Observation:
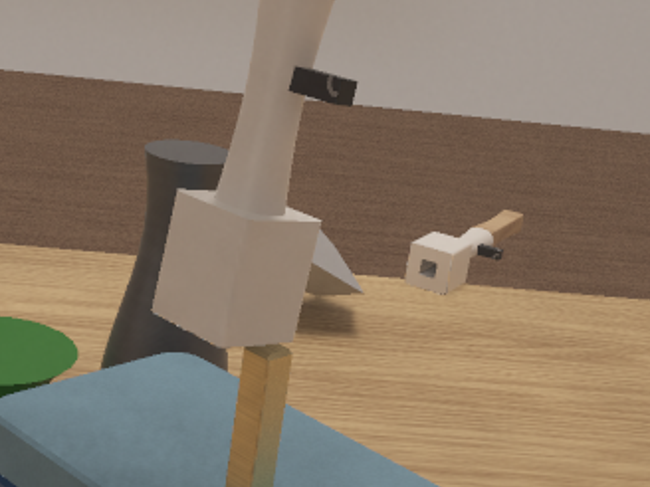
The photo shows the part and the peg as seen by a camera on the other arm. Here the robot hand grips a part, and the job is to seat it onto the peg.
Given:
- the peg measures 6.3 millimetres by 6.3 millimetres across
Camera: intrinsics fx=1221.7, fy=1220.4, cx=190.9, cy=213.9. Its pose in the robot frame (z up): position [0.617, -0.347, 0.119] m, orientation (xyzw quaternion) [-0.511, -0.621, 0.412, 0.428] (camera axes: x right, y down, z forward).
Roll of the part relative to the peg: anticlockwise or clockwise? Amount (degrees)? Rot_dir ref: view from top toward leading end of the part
1° clockwise
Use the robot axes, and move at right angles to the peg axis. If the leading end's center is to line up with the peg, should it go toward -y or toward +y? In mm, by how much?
8.4 mm +y
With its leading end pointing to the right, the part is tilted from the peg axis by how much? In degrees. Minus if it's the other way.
-5
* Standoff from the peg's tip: 2.2 mm
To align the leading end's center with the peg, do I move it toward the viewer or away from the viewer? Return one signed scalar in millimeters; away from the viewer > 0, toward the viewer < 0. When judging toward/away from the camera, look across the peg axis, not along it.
-0.3
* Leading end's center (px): (221, 327)
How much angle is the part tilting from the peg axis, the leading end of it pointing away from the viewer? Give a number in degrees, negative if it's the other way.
-6
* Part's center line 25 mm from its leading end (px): (253, 185)
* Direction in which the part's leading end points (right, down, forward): [-0.21, 0.96, 0.19]
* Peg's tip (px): (268, 346)
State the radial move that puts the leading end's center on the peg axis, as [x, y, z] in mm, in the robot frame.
[0.2, 8.4, 0.0]
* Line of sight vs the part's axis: 74°
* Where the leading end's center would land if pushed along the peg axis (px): (220, 338)
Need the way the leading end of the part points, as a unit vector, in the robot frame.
[0.11, -0.09, -0.99]
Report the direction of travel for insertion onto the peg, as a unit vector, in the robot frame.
[0.00, 0.00, -1.00]
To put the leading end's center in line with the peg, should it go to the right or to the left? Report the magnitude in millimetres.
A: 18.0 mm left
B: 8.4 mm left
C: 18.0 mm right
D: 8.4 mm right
D
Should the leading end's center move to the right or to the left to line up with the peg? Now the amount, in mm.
8.4 mm right
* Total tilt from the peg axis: 8°
